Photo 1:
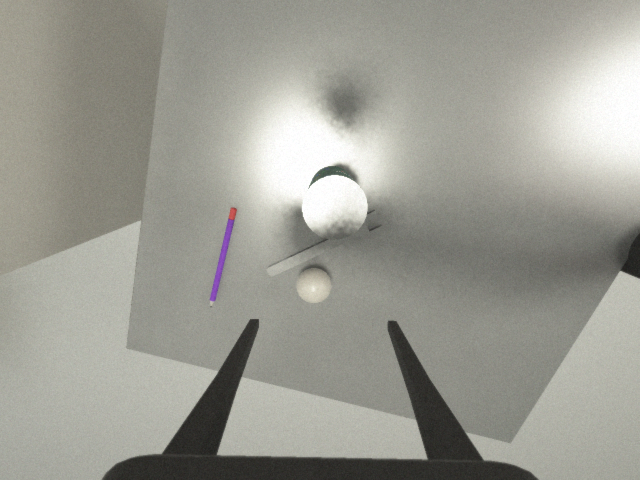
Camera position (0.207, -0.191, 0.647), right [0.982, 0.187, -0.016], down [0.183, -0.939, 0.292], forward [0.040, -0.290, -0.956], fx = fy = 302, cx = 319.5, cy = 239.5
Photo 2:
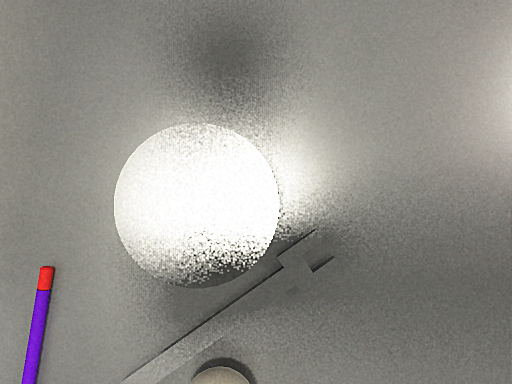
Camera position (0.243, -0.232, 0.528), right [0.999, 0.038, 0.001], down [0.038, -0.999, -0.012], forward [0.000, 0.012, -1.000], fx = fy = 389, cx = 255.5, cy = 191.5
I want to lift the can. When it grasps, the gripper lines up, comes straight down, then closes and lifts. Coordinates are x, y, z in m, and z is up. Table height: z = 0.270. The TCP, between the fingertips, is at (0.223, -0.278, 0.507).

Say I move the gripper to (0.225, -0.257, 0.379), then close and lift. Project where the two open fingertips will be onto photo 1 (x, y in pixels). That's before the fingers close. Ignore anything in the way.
(293, 225) and (367, 226)

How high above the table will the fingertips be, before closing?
0.109 m

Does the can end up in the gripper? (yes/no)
no

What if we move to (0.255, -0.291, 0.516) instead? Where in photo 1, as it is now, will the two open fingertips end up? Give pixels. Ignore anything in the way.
(312, 363) and (444, 365)

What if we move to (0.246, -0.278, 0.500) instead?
(302, 321) and (425, 323)

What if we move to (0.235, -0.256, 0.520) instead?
(284, 303) and (430, 304)

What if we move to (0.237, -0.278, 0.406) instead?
(300, 259) and (380, 260)

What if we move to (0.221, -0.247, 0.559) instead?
(233, 327) and (435, 330)

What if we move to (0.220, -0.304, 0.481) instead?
(258, 333) and (365, 334)

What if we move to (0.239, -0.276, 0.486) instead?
(294, 304) and (409, 305)
